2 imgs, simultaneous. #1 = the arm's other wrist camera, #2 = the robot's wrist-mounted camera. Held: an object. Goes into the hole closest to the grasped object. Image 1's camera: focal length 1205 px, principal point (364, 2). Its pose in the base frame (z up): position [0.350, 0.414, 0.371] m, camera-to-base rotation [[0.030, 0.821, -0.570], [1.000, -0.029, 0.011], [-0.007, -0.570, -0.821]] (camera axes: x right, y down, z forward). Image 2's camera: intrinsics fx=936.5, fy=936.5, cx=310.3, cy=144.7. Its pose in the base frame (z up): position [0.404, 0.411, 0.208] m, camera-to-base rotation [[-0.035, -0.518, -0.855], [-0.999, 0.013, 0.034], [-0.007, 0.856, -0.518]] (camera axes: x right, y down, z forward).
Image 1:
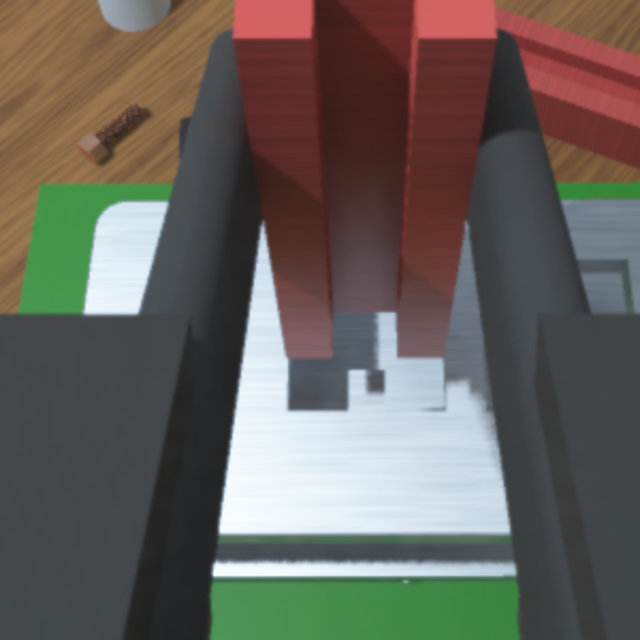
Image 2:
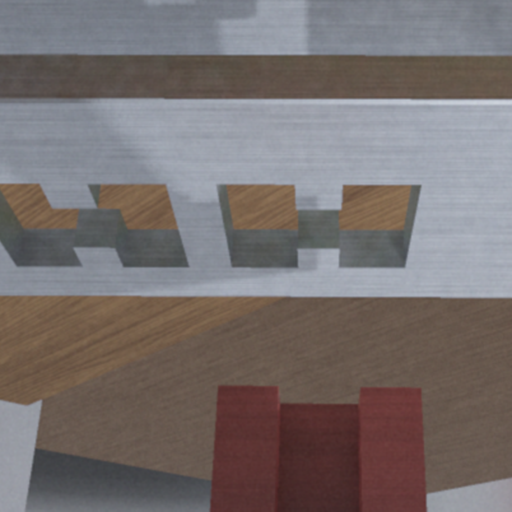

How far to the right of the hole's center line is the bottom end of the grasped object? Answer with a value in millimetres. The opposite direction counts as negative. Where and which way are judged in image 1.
0
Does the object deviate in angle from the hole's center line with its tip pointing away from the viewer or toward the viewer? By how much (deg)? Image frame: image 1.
0°
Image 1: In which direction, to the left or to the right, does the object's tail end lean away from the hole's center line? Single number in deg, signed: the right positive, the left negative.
0
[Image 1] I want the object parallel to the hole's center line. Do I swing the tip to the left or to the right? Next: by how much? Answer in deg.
0°
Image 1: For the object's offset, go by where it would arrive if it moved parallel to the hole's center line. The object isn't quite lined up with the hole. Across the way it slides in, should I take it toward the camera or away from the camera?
away
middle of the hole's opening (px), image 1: (366, 332)
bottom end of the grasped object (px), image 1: (364, 283)
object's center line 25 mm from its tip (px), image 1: (364, 222)
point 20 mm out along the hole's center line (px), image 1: (366, 294)
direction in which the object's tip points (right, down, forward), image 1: [0.00, 0.57, 0.82]
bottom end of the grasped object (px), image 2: (319, 414)
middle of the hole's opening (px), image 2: (318, 229)
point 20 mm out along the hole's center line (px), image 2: (318, 351)
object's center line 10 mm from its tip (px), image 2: (318, 488)
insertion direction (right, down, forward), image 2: [0.01, -0.86, 0.52]
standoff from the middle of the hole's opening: 30 mm
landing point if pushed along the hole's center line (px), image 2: (319, 225)
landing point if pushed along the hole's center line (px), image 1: (365, 341)
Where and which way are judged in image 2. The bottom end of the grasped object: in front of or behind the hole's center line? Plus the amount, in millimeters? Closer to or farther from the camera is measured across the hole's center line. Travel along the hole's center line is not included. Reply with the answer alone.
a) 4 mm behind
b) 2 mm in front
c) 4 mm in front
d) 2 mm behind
b
